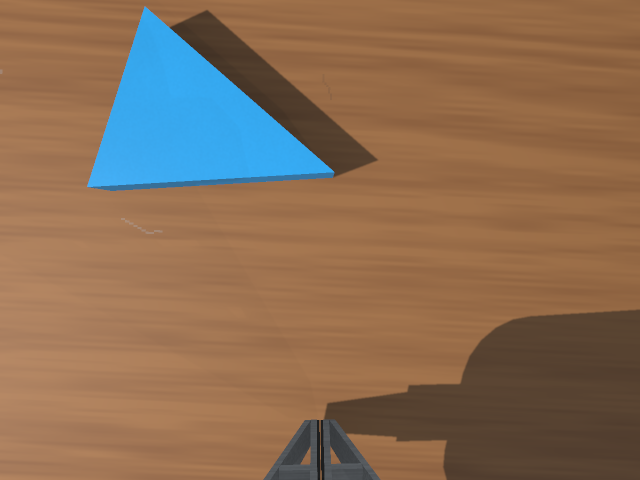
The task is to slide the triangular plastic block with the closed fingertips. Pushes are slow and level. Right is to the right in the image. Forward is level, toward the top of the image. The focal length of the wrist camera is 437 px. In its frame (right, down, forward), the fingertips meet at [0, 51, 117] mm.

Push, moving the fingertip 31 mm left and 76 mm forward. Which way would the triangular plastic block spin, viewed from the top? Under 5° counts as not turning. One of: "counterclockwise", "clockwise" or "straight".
straight
